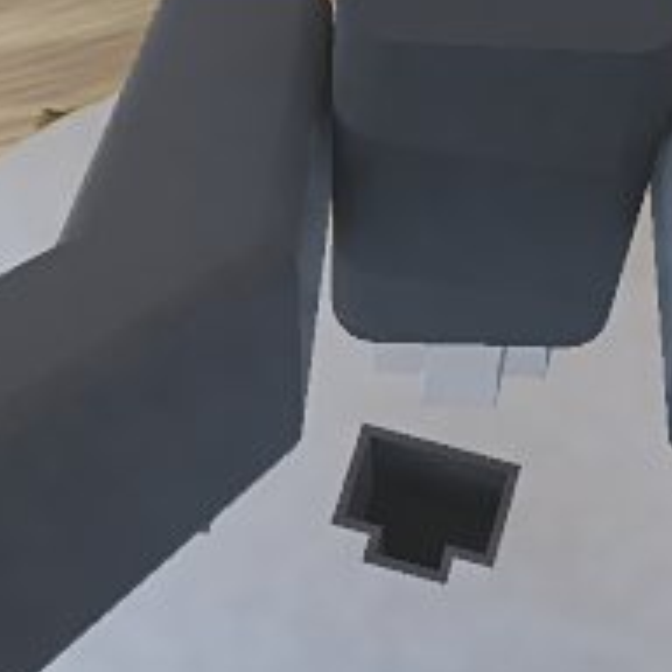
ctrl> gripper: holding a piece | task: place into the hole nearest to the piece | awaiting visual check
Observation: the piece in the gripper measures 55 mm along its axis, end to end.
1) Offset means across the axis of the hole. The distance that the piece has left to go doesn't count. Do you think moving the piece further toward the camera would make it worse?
No

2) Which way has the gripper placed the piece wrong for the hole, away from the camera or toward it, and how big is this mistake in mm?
Away from the camera, 1.0 mm.

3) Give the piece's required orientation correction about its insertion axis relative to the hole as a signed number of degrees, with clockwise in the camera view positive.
14°

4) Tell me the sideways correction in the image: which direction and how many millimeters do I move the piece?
Left, 2.4 mm

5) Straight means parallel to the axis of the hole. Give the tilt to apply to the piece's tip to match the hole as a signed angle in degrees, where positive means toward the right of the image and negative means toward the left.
+2°

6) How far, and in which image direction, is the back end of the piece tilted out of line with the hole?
2° to the right
